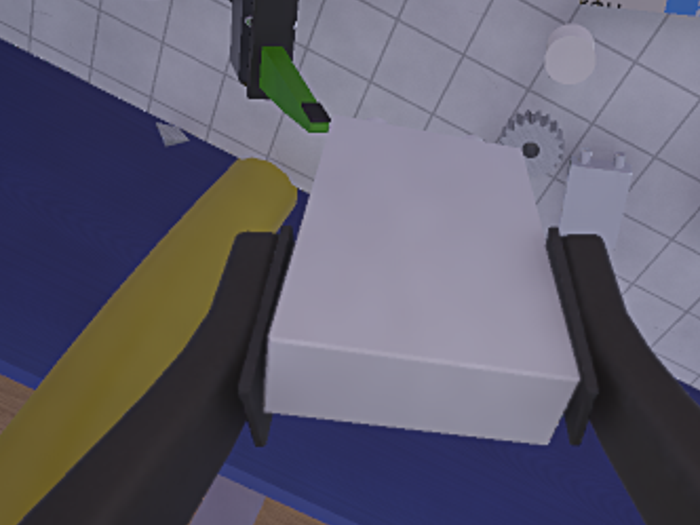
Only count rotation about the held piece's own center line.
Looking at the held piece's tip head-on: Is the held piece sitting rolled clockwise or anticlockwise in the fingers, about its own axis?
anticlockwise
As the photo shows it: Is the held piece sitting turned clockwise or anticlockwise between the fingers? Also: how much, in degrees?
clockwise, 11 degrees
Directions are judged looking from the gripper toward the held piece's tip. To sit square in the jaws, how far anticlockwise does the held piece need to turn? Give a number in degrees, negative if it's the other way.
11
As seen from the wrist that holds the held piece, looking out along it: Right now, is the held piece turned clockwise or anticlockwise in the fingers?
clockwise
